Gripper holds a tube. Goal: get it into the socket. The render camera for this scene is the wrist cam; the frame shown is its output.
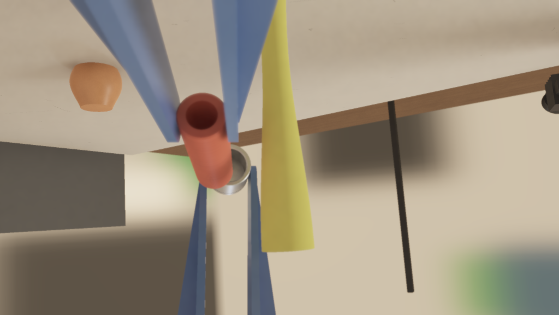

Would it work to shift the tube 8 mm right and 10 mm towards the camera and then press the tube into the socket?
Not yet. That move goes the wrong way. Swing the tube's back end 5 deg right, pivoting on its tip. Shift the tube 8 mm right and 10 mm away from the camera. Then slide it straight in.
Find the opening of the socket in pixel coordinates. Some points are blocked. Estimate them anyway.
(229, 164)
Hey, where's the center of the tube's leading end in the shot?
(214, 171)
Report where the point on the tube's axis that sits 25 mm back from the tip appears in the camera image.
(211, 156)
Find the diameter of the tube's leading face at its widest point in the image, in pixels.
37
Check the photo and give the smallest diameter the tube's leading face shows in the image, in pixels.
35
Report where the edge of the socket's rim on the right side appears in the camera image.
(246, 166)
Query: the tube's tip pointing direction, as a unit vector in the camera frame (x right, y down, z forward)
[-0.06, 0.32, 0.94]
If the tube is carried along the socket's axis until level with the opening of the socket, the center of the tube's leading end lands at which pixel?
(213, 178)
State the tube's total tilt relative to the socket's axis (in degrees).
5
